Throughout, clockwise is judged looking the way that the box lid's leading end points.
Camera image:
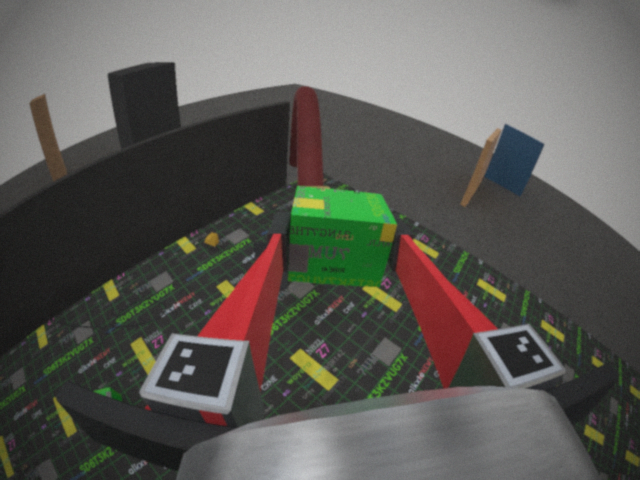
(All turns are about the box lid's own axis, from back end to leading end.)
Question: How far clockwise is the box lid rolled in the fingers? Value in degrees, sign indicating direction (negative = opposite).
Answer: 5.0
